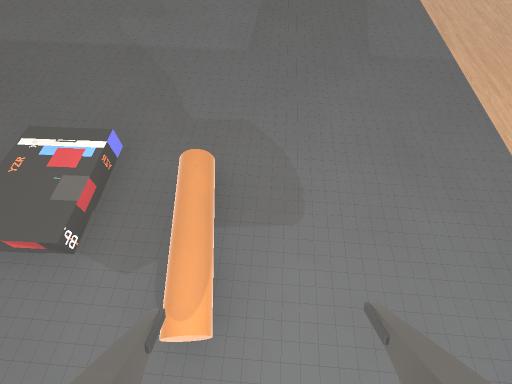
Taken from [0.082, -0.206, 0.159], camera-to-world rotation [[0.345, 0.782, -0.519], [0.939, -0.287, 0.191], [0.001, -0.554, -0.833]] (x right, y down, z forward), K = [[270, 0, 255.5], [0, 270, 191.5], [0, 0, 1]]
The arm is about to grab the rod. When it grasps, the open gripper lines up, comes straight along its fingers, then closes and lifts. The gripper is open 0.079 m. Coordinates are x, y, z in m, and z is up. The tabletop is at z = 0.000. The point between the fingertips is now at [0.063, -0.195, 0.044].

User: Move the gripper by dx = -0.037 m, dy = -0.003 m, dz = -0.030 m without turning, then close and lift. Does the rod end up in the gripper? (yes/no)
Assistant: yes
